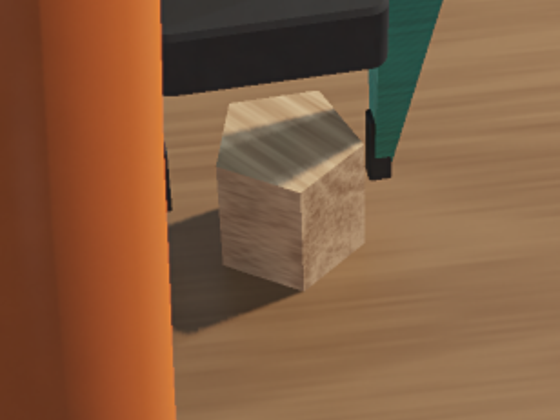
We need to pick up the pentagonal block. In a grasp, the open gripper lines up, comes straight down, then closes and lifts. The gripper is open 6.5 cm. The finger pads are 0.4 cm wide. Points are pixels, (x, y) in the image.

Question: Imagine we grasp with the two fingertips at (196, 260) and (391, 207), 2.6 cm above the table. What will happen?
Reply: It slips out as the fingers close.
